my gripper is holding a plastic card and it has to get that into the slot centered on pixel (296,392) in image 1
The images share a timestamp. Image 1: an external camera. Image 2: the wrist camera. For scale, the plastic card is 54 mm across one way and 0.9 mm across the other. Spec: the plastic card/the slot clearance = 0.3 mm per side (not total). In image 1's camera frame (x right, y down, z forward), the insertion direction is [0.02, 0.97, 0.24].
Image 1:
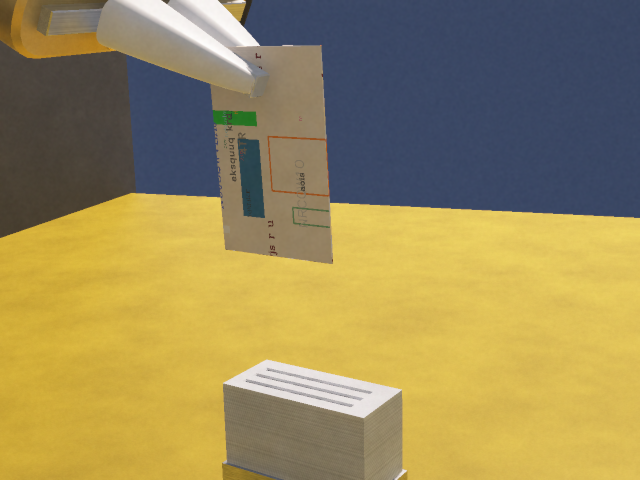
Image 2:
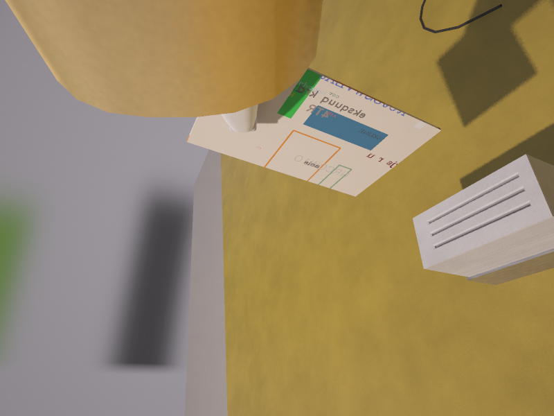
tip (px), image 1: (277, 256)
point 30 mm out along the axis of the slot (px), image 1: (294, 325)
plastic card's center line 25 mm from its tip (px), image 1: (273, 198)
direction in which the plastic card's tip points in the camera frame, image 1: [0.06, 0.96, 0.28]
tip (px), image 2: (393, 167)
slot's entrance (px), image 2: (467, 201)
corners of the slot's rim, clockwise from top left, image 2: (428, 220), (515, 174), (516, 177), (429, 223)
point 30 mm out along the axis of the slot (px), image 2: (426, 188)
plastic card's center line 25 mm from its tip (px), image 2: (346, 149)
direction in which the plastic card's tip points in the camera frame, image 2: [0.89, 0.25, 0.38]
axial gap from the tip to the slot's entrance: 0.0587 m
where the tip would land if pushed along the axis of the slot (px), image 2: (481, 195)
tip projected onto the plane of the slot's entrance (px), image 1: (282, 388)

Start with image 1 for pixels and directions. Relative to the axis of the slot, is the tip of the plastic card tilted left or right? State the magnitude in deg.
2° right

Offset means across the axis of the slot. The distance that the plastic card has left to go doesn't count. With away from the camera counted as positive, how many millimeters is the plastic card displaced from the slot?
5.2 mm

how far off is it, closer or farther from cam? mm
farther, 5.2 mm

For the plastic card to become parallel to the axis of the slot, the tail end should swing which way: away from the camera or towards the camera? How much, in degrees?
2° away

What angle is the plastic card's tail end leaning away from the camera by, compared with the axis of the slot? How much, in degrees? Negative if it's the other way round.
-2
